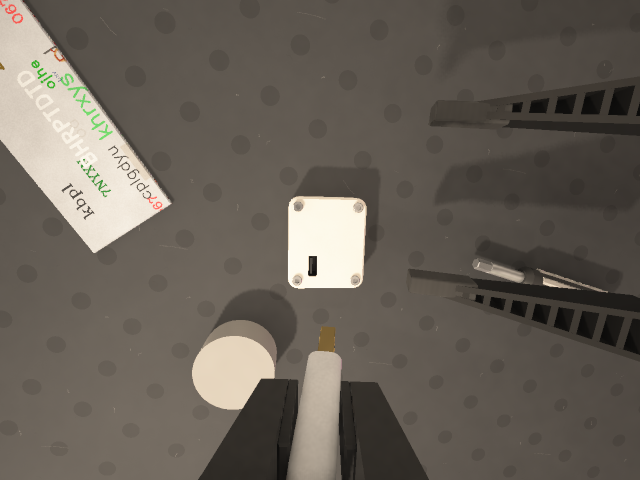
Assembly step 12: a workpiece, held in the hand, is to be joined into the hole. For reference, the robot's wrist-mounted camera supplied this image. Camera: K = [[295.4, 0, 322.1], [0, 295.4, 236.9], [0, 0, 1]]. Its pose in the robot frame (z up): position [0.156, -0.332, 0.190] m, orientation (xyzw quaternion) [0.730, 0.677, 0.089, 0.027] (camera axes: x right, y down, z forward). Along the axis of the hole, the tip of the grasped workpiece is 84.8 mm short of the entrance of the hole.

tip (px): [327, 341]
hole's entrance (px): [312, 266]
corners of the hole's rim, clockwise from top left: [308, 255], [317, 255], [316, 276], [308, 276]
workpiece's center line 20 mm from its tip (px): [321, 395]
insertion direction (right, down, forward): [-0.09, -0.16, 0.98]
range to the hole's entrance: 17.9 cm
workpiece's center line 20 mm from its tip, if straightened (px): [336, 381]
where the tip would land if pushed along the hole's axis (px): [312, 270]
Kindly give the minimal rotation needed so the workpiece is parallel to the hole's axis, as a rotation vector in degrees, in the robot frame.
[-12, -12, 0]
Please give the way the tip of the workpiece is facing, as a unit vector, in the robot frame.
[-0.20, 0.20, -0.96]
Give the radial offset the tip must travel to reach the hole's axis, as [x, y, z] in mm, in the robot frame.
[-2.5, 0.4, 0.0]
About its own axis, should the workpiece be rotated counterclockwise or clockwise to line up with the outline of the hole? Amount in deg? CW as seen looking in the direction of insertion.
0 degrees
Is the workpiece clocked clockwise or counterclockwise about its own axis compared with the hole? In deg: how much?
0 degrees
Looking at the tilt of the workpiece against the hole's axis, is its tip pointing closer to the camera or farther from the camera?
closer
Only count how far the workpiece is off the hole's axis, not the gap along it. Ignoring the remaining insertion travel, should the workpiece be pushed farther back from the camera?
No.
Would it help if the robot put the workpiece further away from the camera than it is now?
No
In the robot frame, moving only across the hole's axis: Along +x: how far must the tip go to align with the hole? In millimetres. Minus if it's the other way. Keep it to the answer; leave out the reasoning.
-2.5
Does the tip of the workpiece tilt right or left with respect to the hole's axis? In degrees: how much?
13 degrees right
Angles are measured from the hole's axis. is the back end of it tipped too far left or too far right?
left
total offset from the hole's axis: 2.5 mm
